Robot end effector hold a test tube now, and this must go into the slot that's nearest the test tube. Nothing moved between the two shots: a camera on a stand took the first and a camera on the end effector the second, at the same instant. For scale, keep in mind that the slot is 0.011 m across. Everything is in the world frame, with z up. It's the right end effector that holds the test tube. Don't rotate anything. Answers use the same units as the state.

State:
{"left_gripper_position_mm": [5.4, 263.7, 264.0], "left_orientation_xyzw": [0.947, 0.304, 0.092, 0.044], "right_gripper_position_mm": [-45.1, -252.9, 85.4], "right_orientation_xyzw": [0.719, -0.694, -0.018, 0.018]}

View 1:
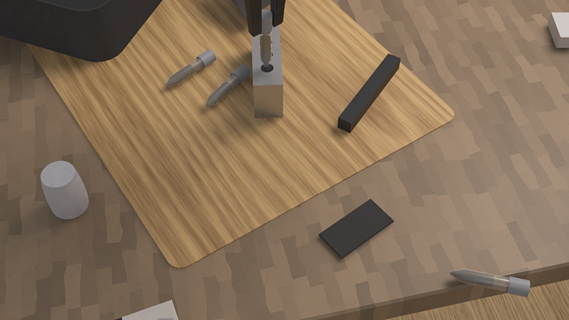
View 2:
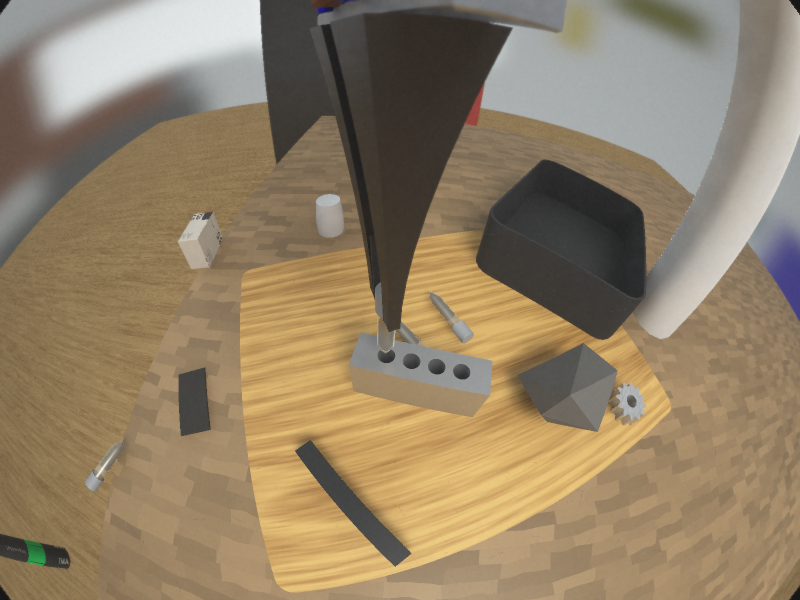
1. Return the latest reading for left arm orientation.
[0.947, 0.304, 0.092, 0.044]
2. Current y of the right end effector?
-252.9
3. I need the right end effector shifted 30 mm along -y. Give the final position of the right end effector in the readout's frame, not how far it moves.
[-45.1, -282.9, 85.4]
